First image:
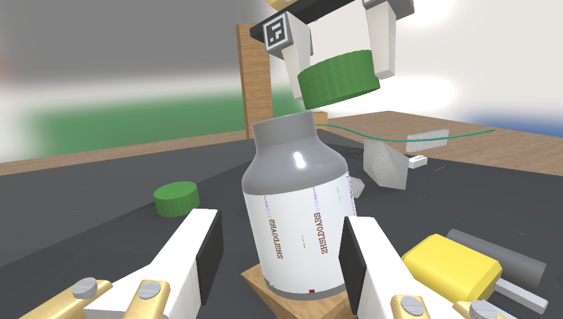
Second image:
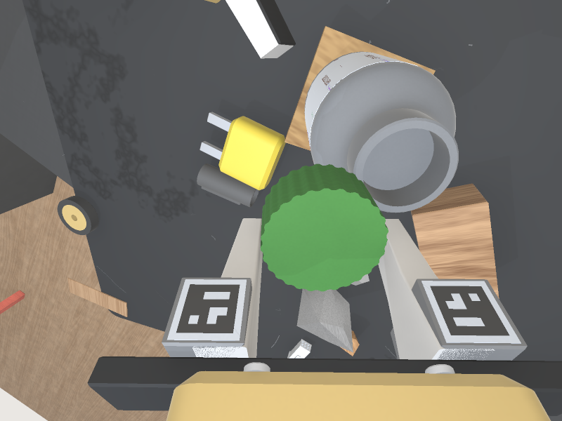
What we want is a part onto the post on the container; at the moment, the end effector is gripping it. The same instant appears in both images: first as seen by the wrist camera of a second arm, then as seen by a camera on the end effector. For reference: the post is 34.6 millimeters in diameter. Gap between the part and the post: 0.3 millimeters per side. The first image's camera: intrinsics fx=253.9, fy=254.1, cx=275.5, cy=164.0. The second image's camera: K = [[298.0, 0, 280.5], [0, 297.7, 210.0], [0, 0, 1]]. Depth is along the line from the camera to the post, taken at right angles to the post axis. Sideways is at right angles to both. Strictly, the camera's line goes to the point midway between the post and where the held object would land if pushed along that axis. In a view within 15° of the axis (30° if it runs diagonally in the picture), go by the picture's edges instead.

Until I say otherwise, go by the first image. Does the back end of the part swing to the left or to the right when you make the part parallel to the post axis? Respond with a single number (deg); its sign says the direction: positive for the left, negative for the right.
-2.8
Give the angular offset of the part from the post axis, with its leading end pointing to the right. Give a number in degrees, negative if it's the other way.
2.8
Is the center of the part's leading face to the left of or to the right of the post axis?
right
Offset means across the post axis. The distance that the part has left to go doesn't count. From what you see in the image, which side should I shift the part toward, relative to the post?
The left
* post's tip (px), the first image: [281, 117]
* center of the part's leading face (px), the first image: [341, 99]
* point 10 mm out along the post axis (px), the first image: [277, 99]
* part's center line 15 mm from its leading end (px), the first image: [335, 71]
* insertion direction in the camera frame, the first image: [0.21, 0.97, 0.13]
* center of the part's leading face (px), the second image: [316, 215]
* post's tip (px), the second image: [405, 170]
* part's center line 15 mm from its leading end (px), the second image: [322, 239]
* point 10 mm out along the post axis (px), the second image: [416, 183]
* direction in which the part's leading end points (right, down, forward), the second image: [-0.02, -0.51, 0.86]
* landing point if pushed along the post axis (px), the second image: [316, 211]
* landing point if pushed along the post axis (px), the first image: [342, 103]
